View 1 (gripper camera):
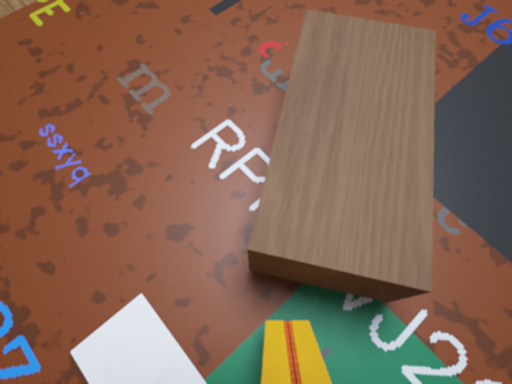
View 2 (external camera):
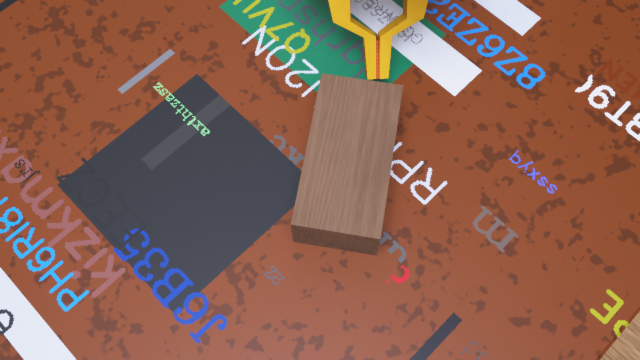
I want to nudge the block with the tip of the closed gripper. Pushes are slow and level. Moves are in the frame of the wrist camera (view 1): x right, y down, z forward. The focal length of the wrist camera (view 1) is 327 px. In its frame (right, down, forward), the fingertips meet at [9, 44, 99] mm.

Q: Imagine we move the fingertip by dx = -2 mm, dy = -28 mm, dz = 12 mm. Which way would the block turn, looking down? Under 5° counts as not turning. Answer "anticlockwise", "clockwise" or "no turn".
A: clockwise
